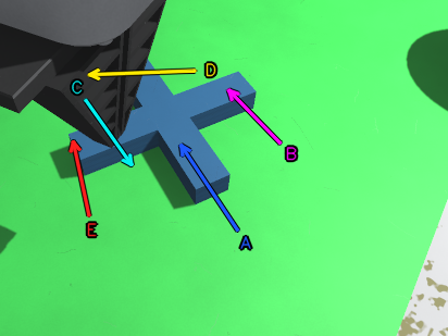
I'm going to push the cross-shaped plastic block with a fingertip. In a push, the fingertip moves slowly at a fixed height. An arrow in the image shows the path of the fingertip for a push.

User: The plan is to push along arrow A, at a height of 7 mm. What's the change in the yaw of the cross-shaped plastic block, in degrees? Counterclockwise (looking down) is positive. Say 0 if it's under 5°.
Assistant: 0
